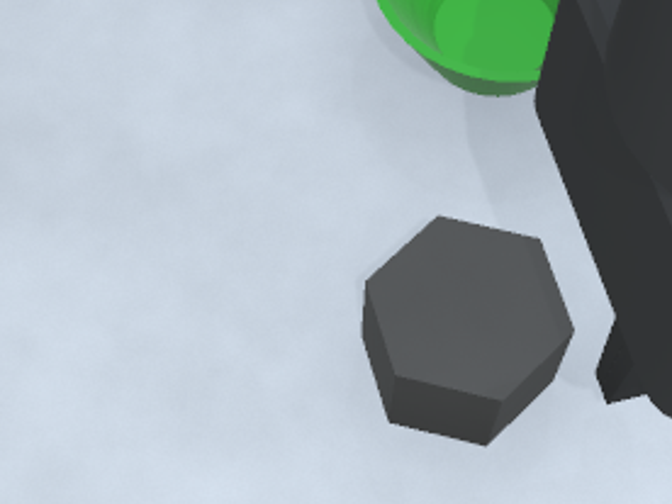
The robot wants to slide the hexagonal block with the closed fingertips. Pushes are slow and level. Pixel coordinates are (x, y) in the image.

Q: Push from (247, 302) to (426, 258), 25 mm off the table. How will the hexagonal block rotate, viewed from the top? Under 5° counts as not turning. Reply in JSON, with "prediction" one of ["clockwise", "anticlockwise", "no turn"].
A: {"prediction": "clockwise"}
